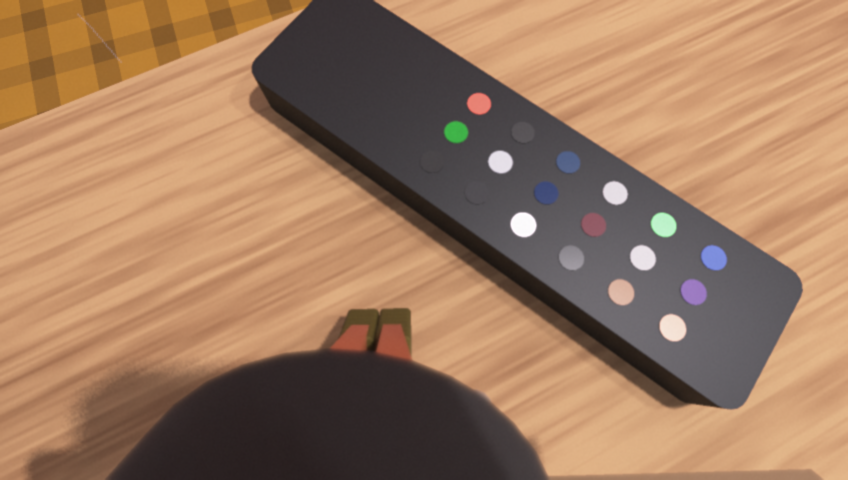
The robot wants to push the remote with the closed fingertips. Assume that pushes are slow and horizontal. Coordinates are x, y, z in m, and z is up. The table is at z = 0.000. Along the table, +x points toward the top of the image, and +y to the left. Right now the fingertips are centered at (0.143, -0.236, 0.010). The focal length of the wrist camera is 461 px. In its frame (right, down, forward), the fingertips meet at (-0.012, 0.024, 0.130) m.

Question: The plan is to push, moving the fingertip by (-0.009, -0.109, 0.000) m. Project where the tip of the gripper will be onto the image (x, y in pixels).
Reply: (768, 358)

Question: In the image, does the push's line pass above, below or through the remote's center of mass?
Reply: Below it

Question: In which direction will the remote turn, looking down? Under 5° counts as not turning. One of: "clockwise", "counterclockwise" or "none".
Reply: counterclockwise
